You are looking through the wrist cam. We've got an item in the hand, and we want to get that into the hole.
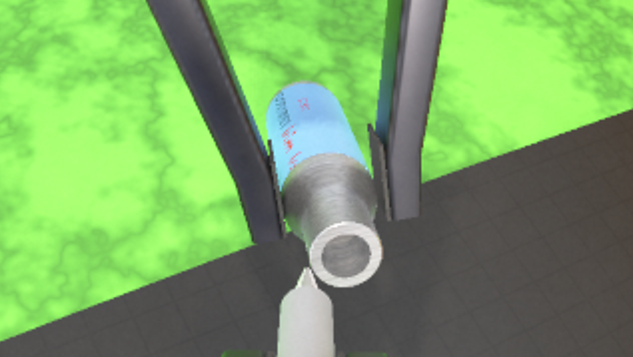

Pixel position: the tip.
[307, 270]

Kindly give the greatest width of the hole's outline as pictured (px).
50 px

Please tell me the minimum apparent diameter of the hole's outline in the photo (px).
43 px

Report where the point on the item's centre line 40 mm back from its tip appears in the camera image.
[305, 348]

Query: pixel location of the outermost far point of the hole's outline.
[351, 276]

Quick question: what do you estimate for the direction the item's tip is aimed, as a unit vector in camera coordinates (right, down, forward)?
[-0.02, -0.47, 0.88]

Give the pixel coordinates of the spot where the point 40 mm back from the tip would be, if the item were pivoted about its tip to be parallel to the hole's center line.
[325, 354]

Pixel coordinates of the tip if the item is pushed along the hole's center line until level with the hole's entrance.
[304, 256]

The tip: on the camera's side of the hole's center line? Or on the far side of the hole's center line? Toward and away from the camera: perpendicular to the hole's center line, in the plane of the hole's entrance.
camera's side

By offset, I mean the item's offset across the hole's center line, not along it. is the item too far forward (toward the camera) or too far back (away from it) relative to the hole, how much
too far forward, 3.2 mm

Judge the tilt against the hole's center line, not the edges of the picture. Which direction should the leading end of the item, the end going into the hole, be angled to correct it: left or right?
left

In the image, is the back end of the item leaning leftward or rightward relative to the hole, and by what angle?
Leftward, 6°

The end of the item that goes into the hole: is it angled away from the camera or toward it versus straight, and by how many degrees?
Away from the camera, 4°

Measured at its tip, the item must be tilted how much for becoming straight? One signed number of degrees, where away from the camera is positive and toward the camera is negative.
-4°
